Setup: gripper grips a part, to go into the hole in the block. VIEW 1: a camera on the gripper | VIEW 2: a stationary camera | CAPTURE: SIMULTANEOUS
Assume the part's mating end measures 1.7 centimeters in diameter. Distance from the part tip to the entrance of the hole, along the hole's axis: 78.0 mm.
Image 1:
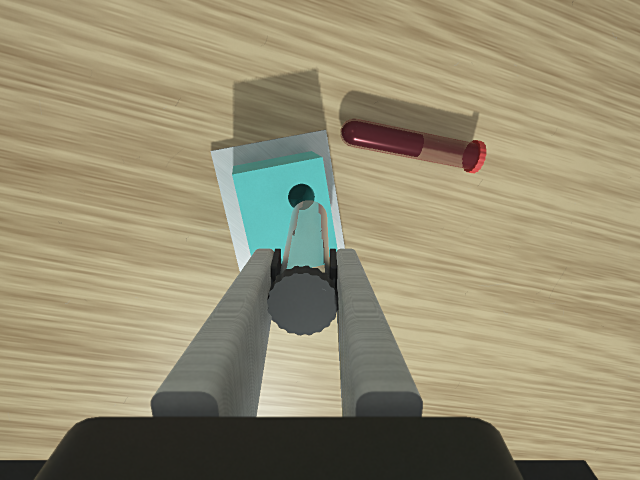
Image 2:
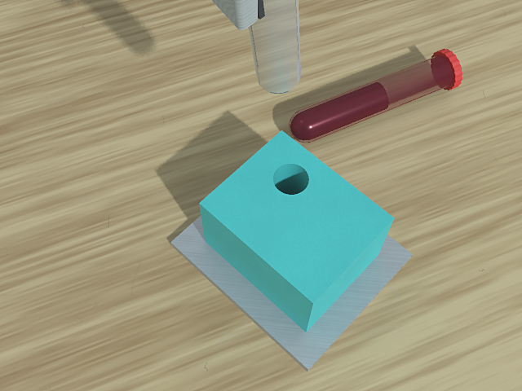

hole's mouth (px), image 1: (301, 197)
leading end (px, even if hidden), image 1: (309, 216)
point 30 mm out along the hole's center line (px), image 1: (308, 206)
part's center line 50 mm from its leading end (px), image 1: (306, 260)
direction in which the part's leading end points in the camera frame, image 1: [0.00, -0.36, 0.93]
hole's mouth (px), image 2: (291, 178)
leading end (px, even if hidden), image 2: (278, 75)
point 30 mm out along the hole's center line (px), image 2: (294, 145)
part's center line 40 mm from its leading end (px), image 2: (272, 13)
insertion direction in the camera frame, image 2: [-0.01, 0.48, 0.88]
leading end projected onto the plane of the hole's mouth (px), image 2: (273, 177)
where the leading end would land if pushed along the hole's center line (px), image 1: (291, 188)
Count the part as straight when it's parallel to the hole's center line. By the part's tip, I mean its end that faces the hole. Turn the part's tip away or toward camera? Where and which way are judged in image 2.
toward
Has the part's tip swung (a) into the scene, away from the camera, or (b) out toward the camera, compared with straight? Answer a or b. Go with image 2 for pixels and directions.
a
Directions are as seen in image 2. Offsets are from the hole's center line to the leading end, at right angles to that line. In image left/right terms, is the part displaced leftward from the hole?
Yes
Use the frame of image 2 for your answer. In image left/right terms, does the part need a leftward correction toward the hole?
No
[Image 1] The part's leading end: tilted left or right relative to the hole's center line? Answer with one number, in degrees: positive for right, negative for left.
10
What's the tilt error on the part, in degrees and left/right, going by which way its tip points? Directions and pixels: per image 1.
10° right
